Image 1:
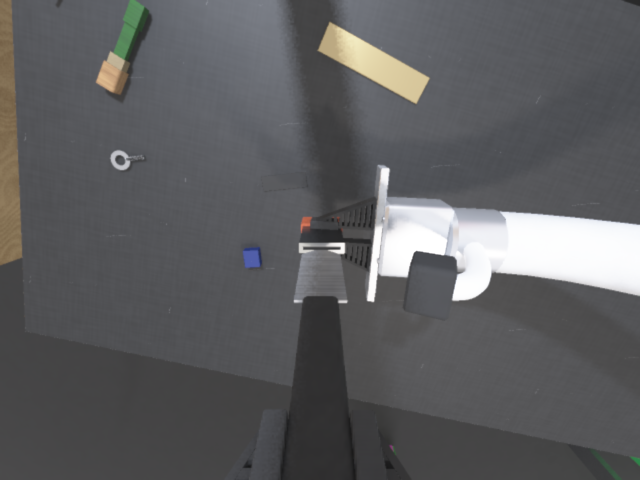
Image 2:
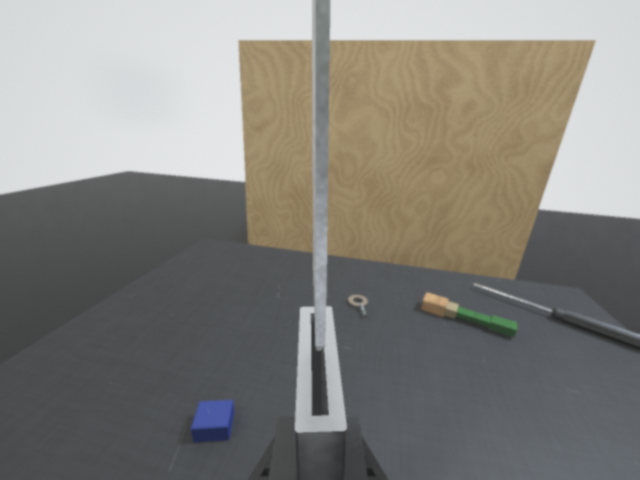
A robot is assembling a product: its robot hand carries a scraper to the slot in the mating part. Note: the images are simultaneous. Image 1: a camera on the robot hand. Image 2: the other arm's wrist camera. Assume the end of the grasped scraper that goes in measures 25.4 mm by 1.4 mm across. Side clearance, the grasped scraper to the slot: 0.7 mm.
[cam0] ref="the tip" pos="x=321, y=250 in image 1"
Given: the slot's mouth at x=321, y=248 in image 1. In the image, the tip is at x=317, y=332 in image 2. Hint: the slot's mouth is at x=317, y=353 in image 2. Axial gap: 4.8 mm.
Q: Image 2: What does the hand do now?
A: It's lined up and straight, so slide it straight in.
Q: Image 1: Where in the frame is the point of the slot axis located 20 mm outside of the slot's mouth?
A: x=321, y=259
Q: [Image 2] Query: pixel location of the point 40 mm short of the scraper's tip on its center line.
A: x=318, y=106
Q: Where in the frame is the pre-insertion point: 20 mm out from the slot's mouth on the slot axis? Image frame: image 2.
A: x=317, y=263
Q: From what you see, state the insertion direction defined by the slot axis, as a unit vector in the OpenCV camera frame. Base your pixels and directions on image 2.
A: [0.00, 0.93, 0.38]
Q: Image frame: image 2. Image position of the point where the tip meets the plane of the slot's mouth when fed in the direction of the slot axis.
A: x=317, y=352
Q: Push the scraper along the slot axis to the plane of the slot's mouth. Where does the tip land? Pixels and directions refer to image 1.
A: x=321, y=248
